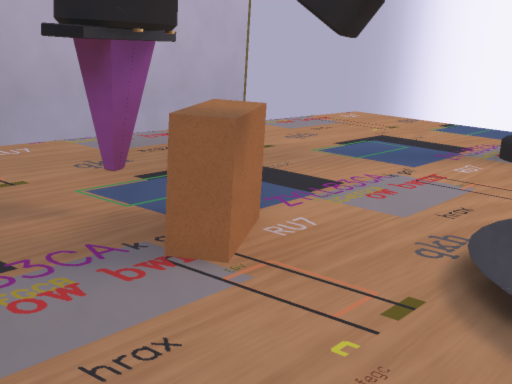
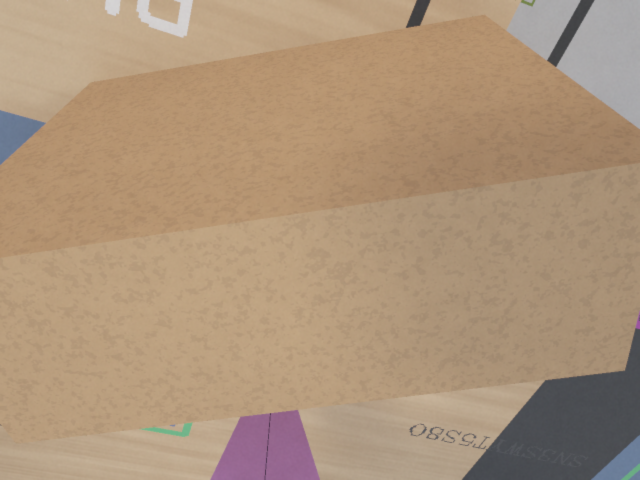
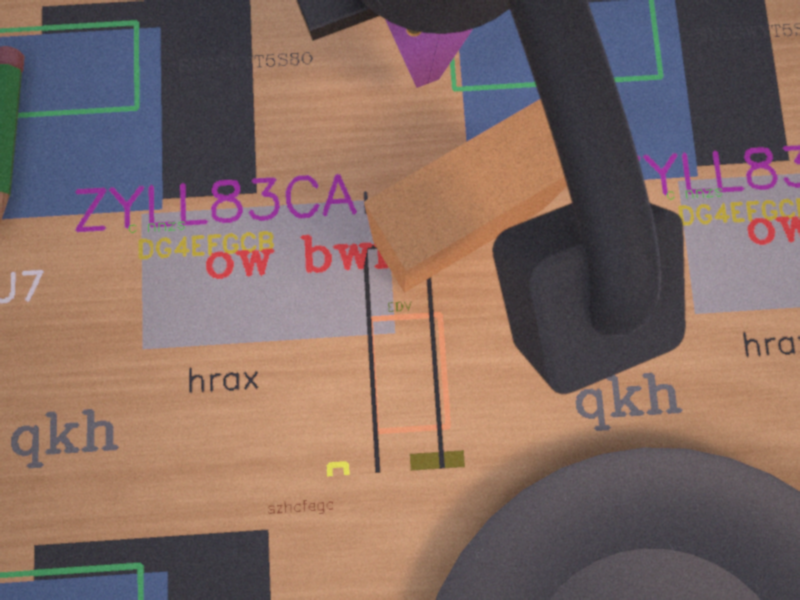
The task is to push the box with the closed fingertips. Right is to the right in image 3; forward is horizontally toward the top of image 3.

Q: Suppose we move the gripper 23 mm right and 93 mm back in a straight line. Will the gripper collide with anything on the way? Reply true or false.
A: true
